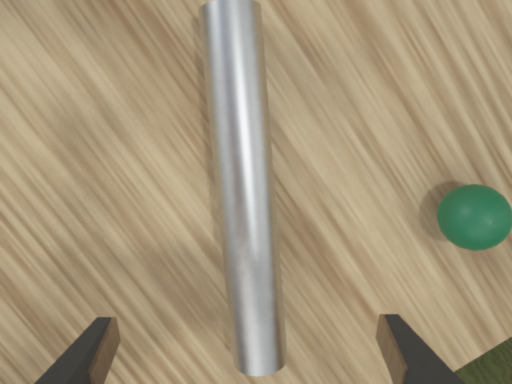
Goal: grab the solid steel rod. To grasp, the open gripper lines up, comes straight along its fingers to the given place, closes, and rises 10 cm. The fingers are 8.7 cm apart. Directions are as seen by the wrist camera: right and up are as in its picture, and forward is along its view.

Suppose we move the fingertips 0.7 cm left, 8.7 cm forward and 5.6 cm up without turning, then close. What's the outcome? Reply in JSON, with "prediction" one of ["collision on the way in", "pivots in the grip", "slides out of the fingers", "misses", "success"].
{"prediction": "slides out of the fingers"}

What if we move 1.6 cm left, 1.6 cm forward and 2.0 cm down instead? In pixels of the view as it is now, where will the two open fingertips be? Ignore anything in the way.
[89, 366] and [321, 363]

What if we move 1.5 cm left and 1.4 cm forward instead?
[92, 315] and [326, 313]

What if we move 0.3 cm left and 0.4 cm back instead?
[106, 332] and [372, 329]

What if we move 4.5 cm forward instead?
[154, 292] and [346, 290]

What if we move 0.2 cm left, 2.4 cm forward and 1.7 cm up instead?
[133, 264] and [352, 262]

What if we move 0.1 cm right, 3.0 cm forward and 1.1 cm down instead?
[147, 328] and [357, 326]

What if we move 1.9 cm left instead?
[62, 328] and [321, 325]
